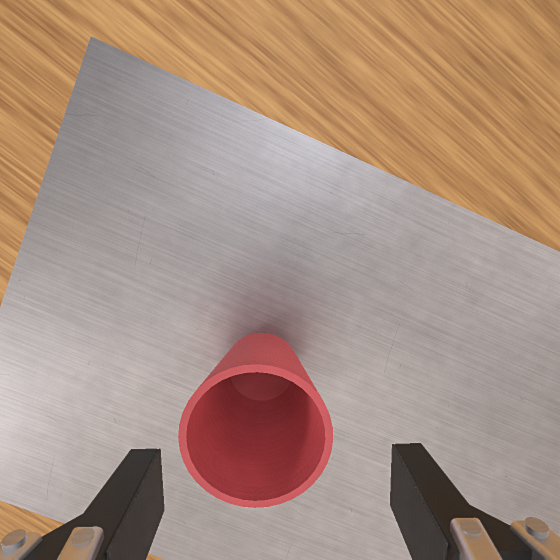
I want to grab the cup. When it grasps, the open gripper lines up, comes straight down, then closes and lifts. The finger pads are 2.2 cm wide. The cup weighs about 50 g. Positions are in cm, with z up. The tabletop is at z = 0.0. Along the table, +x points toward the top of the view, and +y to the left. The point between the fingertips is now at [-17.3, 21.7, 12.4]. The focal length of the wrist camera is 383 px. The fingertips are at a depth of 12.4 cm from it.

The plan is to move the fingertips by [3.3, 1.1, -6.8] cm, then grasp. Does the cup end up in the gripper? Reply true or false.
false

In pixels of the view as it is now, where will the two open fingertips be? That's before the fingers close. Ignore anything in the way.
[177, 323] and [329, 321]
